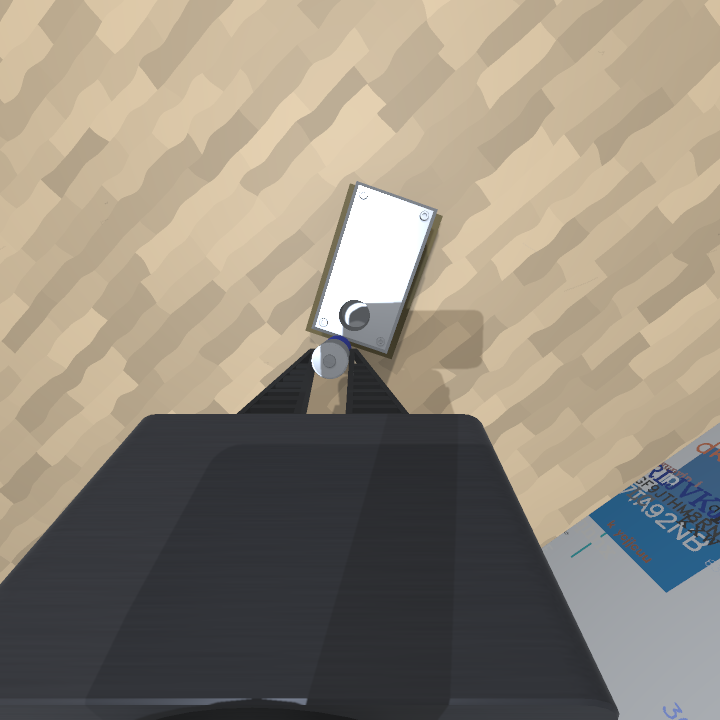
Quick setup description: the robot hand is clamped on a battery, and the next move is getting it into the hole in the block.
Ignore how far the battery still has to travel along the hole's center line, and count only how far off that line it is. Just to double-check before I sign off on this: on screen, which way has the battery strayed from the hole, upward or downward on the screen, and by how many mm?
Downward, 17.3 mm
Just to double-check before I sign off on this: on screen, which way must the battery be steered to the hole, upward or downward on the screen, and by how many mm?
Upward, 17.3 mm
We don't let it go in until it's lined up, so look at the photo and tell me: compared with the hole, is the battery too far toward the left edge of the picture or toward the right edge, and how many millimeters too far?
Toward the left edge, 8.6 mm
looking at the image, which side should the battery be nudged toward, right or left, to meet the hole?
right
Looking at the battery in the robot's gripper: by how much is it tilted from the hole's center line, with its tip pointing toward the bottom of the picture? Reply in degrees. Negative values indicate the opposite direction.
4
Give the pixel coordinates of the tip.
(337, 348)
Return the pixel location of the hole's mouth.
(354, 315)
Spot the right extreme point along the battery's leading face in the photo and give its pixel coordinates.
(351, 348)
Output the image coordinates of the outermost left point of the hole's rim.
(338, 315)
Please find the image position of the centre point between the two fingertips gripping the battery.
(333, 352)
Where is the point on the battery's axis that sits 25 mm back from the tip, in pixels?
(334, 353)
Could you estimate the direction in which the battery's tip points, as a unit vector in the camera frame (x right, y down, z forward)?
[0.00, -0.12, 0.99]
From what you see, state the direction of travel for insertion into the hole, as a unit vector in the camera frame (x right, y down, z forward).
[0.02, -0.19, 0.98]
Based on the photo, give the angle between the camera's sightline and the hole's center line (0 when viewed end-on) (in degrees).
4
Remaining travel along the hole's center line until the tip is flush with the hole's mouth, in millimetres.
Can't tell exactly from nearly end-on: roughly 0 to 10 mm. A look from the side would settle it.
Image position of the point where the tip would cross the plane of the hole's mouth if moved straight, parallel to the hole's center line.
(338, 348)
